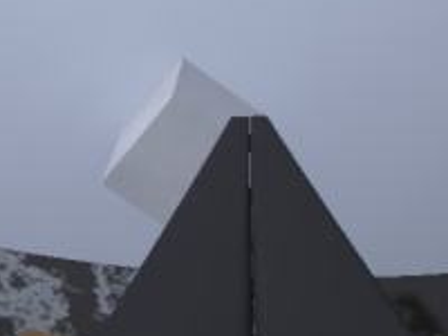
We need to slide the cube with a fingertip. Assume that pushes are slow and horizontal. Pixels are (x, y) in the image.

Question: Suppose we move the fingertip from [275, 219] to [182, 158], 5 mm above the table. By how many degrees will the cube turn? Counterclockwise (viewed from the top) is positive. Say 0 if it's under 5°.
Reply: -42

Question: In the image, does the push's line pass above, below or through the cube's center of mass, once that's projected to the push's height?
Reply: Below it

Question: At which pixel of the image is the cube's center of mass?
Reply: [190, 150]

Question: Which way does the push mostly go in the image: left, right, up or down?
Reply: left
